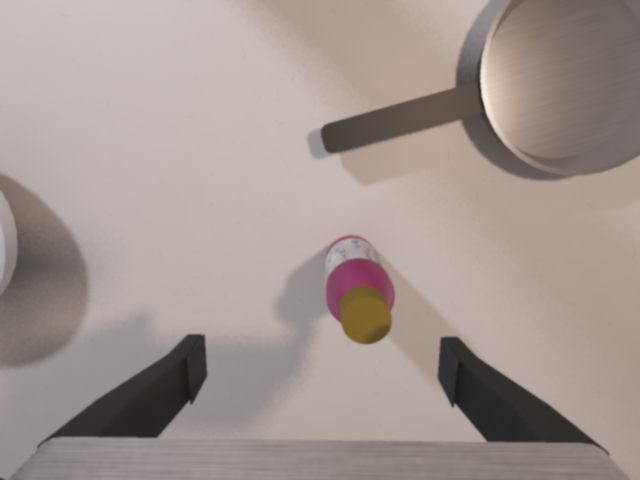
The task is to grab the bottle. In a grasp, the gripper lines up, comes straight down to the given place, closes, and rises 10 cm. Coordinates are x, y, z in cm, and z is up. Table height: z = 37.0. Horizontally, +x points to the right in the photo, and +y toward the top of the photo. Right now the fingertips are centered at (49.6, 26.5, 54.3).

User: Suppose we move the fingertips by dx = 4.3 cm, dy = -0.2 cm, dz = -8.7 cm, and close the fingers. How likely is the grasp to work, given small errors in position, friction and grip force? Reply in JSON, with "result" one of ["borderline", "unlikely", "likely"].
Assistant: {"result": "likely"}

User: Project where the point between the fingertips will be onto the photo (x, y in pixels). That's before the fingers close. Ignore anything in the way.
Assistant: (389, 291)

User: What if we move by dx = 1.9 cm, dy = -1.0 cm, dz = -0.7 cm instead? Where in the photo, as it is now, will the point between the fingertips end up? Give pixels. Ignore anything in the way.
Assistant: (365, 369)

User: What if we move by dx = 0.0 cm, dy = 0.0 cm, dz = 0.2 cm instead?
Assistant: (322, 358)
